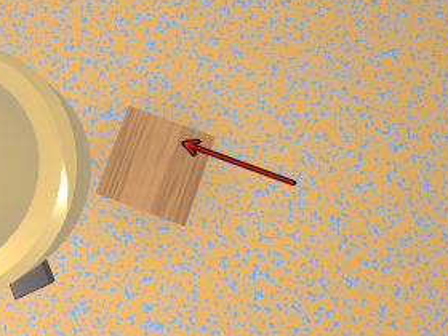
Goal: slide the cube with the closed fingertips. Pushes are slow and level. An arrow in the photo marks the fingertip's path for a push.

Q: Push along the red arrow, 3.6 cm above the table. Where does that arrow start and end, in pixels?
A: From (293, 183) to (184, 143)

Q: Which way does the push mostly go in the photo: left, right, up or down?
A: left

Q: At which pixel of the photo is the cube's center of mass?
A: (156, 166)

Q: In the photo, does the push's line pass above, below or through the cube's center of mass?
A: Above it

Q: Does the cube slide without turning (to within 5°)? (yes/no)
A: no
